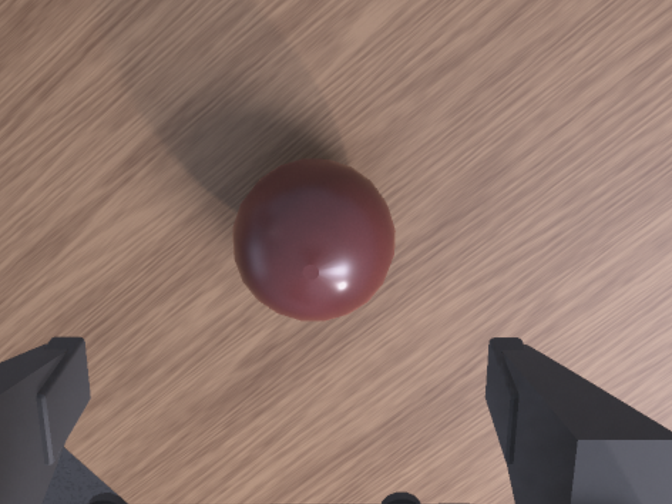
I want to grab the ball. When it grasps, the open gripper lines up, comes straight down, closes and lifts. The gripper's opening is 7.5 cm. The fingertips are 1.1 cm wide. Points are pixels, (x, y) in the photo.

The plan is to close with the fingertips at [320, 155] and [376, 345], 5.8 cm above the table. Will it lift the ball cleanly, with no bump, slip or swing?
No.
